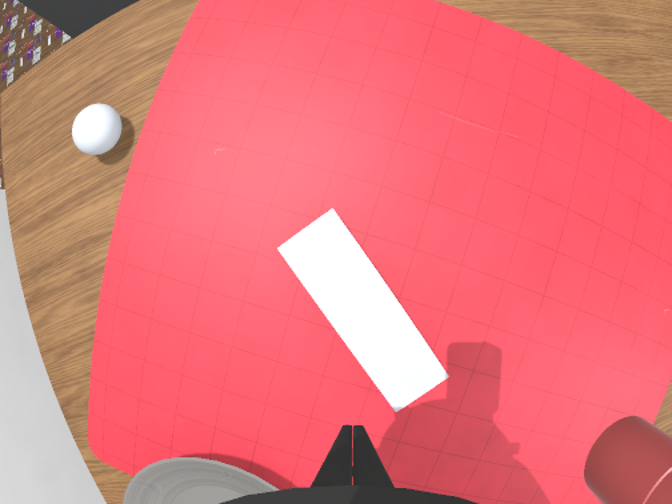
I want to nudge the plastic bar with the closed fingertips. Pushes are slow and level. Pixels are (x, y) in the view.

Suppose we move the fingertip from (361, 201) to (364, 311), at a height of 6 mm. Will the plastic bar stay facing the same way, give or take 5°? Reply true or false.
false
